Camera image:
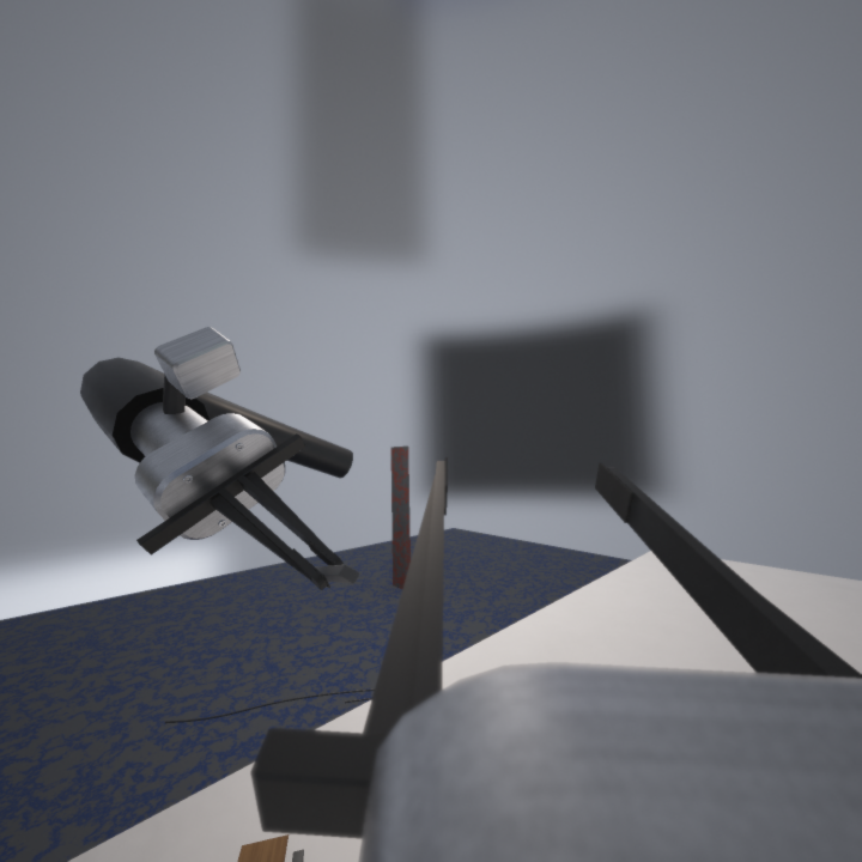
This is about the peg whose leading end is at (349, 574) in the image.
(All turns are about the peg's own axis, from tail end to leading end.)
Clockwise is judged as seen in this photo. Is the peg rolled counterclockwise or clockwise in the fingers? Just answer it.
Counterclockwise
